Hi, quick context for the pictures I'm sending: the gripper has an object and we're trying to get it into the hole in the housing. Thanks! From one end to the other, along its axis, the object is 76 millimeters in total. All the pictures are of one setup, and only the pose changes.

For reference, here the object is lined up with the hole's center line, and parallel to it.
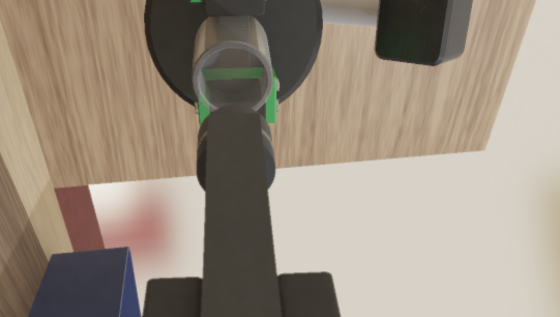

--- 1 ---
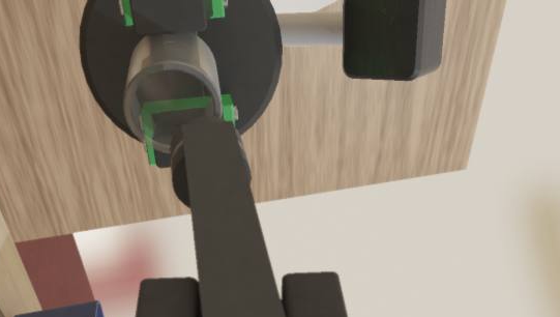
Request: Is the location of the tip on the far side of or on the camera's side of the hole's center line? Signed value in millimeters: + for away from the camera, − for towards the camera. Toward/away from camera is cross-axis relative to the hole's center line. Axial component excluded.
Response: 9
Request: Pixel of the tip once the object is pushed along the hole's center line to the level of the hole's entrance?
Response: (206, 145)

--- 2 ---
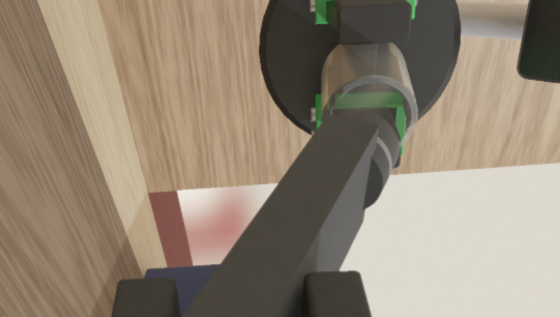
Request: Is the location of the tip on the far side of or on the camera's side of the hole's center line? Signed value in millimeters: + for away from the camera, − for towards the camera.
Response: 1
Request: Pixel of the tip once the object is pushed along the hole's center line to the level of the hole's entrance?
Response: (360, 124)

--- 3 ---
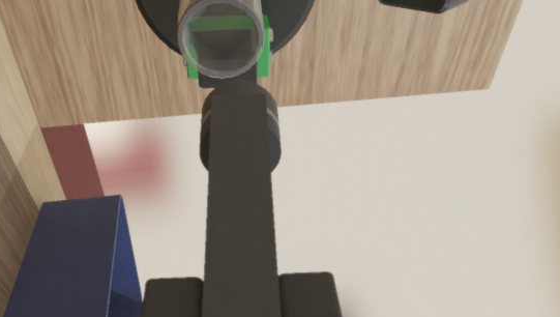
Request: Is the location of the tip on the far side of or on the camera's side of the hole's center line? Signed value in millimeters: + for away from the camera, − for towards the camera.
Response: 3
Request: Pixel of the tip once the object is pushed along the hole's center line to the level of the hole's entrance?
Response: (236, 50)

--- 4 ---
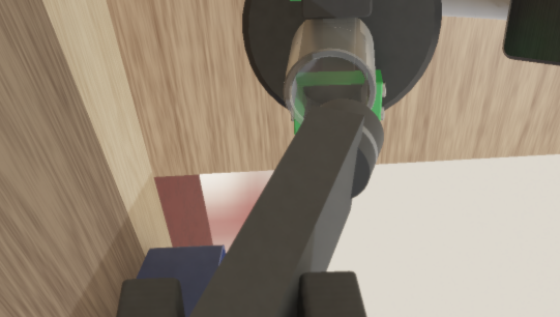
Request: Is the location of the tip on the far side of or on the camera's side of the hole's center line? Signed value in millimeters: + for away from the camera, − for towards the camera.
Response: 2
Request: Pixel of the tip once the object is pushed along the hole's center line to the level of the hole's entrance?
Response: (347, 102)

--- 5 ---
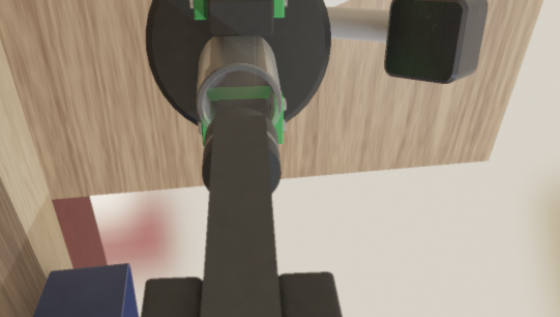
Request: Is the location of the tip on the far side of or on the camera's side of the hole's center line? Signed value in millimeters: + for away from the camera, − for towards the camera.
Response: 0
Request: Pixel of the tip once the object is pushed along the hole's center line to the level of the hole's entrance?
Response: (239, 105)

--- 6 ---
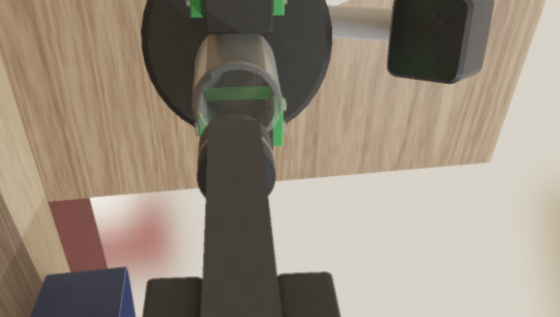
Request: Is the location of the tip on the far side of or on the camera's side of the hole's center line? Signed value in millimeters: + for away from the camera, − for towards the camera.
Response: 4
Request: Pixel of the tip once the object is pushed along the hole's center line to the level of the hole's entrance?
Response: (234, 122)

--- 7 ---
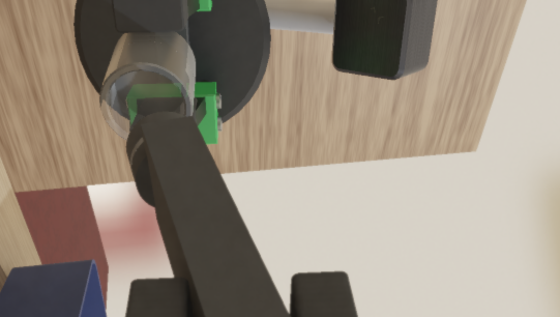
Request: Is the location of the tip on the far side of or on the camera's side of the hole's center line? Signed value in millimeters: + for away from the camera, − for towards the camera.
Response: 2
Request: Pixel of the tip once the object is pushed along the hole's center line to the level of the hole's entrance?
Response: (166, 119)
